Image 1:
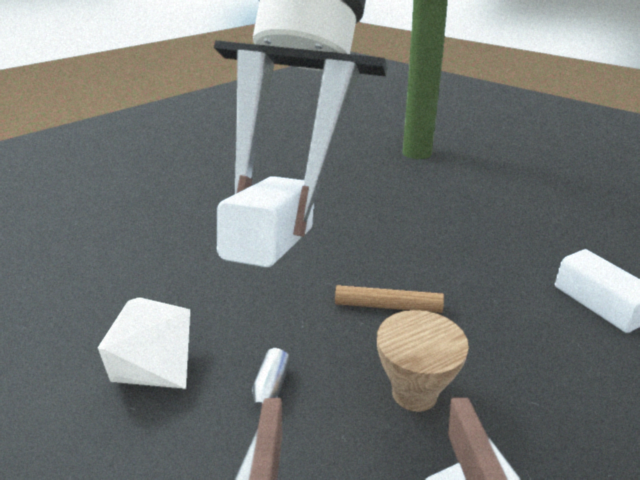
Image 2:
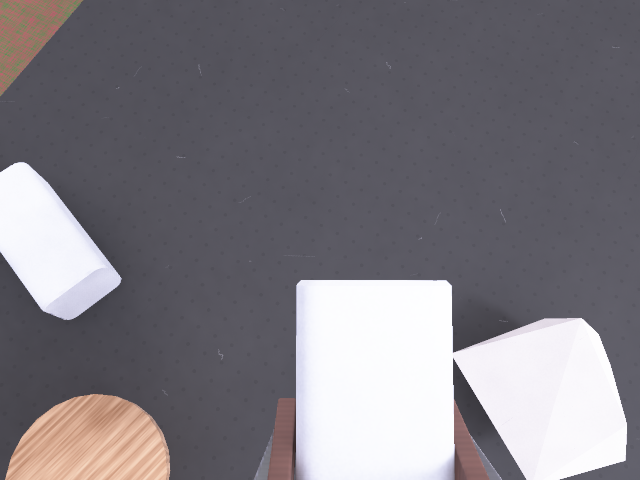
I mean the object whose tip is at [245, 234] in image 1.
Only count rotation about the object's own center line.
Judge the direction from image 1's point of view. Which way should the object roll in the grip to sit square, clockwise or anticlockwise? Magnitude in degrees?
Clockwise, 2°
